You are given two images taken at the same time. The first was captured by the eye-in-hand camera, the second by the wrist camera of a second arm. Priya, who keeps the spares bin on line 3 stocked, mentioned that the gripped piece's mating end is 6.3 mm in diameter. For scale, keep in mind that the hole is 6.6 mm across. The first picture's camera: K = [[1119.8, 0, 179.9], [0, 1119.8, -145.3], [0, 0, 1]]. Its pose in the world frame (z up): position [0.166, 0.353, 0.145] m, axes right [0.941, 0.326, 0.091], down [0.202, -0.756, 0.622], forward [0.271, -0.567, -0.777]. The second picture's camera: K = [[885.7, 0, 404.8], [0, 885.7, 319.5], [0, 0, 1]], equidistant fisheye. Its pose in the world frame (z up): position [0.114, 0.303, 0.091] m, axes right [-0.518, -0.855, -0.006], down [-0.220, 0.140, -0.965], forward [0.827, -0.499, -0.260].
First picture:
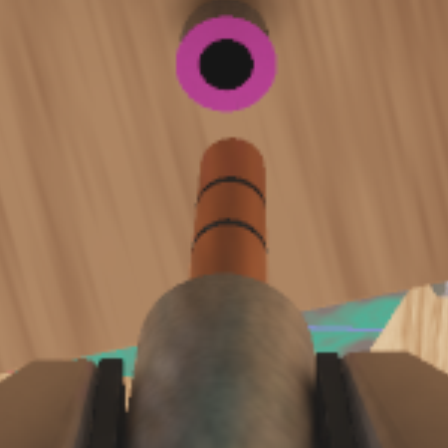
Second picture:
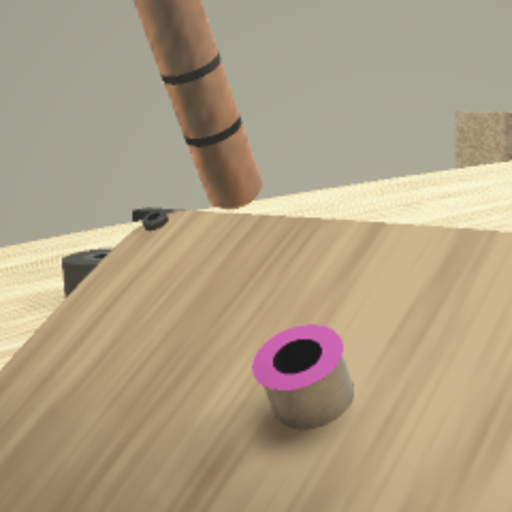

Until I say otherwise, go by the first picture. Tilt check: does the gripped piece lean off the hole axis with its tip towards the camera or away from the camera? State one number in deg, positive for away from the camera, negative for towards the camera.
1.4
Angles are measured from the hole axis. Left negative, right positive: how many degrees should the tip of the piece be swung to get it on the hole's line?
-2.2°
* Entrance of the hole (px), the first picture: (226, 64)
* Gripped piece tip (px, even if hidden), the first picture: (232, 163)
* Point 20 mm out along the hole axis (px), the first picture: (229, 141)
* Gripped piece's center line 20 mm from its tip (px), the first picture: (228, 276)
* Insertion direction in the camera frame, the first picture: [0.02, -0.21, 0.98]
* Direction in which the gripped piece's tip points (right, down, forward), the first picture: [0.06, -0.19, 0.98]
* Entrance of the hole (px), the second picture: (297, 356)
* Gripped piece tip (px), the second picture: (238, 198)
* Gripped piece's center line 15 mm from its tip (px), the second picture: (195, 81)
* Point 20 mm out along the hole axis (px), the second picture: (247, 228)
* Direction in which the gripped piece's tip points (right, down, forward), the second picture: [0.19, 0.73, 0.66]
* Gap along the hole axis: 23.9 mm
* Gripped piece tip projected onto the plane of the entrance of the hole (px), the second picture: (297, 354)
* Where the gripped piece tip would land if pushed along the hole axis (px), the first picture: (228, 67)
